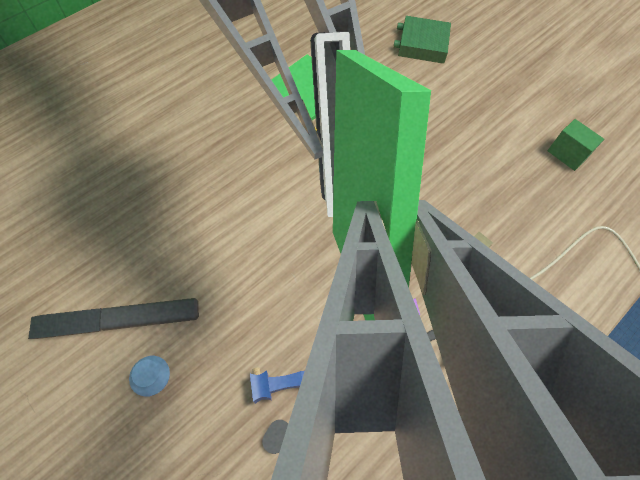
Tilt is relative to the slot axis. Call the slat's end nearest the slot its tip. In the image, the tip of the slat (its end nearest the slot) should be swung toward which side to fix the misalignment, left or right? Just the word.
right
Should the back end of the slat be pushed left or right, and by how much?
Left, 7°
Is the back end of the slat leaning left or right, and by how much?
Right, 7°
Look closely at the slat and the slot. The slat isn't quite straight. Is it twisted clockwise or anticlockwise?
clockwise
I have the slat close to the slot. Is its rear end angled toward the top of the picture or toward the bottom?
Bottom
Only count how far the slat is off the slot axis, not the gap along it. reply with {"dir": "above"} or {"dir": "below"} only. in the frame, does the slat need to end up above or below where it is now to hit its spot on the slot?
{"dir": "above"}
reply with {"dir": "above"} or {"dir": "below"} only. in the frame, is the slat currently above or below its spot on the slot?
{"dir": "below"}
